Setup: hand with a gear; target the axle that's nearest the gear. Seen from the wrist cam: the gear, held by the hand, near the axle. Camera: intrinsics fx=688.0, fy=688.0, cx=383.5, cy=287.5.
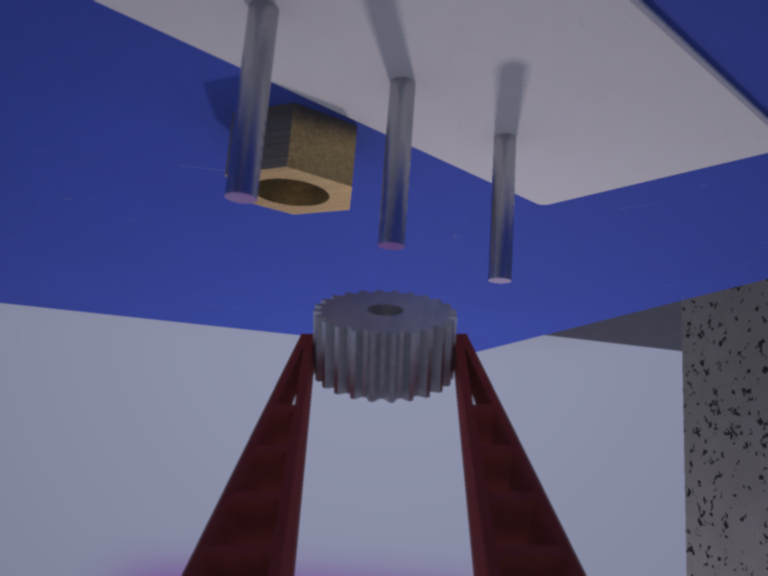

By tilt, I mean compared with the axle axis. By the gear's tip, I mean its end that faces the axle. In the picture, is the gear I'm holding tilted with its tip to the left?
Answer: Yes
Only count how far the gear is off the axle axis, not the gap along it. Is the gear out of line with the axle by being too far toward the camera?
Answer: Yes
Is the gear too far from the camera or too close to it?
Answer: Too close to the camera, by 1.5 mm.
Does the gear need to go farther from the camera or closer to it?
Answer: Farther from the camera, by 1.5 mm.
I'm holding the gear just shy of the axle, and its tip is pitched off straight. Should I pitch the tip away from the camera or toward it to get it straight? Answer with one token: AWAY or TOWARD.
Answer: AWAY
